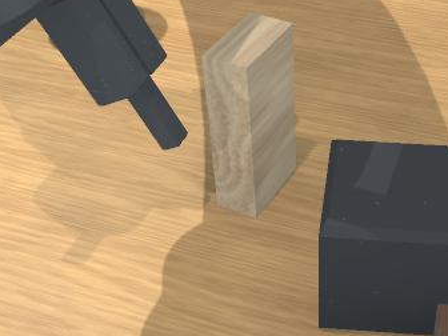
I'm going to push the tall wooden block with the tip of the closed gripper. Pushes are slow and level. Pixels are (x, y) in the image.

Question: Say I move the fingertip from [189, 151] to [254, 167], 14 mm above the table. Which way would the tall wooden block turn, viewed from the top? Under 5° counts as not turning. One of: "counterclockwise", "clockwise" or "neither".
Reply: counterclockwise
